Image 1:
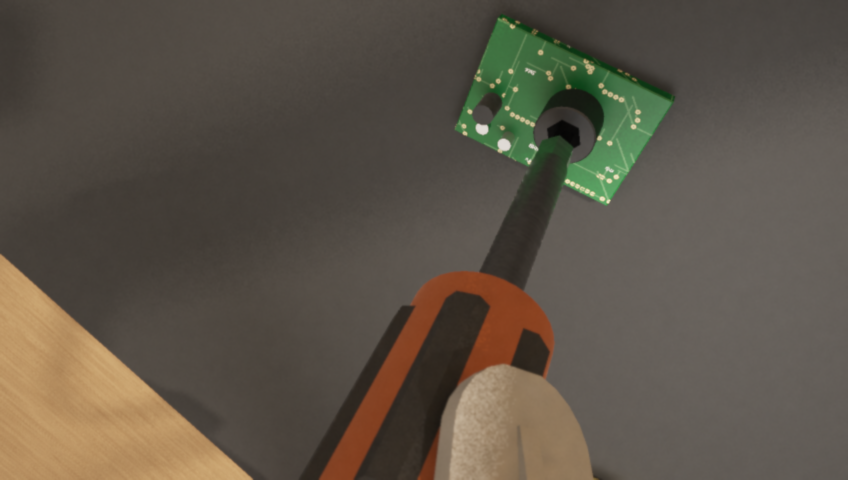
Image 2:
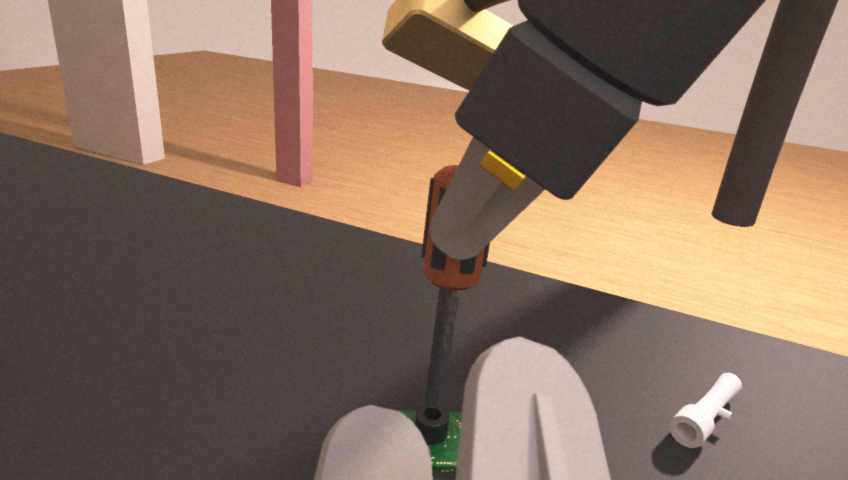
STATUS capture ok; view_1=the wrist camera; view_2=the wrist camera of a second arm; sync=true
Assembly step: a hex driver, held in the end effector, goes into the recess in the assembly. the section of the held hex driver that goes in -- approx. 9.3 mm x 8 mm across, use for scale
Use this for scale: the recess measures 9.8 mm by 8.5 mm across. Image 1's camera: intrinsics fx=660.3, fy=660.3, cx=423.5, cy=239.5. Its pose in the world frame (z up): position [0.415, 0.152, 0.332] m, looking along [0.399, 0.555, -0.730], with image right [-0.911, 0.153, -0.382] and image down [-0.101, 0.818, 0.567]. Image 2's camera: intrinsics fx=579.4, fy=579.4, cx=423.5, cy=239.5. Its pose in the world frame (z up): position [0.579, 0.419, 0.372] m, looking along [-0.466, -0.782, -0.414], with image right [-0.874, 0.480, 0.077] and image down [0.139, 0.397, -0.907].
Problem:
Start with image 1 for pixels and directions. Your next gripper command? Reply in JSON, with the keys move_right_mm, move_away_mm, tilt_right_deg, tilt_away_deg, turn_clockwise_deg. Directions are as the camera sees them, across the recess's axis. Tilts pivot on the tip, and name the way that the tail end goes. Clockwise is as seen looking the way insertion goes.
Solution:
{"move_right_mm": 0.1, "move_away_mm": 0.0, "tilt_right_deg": -2, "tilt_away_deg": 2, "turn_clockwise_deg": -17}
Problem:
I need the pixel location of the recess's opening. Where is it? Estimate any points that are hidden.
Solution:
(563, 136)
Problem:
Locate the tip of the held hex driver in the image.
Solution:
(556, 150)
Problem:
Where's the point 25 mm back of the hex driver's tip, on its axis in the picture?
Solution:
(535, 201)
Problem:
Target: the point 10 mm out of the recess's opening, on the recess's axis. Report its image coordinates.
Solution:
(554, 154)
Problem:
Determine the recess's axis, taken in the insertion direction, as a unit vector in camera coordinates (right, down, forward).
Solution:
[0.38, -0.57, 0.73]
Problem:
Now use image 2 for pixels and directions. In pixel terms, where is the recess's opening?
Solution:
(432, 413)
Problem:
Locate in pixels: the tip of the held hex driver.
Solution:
(433, 400)
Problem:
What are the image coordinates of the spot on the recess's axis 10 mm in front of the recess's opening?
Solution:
(434, 397)
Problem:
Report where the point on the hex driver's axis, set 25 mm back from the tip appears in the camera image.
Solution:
(440, 357)
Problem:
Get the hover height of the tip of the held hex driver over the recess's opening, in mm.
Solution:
8.0
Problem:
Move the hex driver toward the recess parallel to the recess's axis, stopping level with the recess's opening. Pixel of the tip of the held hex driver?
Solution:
(432, 413)
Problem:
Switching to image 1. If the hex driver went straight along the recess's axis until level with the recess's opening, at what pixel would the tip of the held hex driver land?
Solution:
(563, 136)
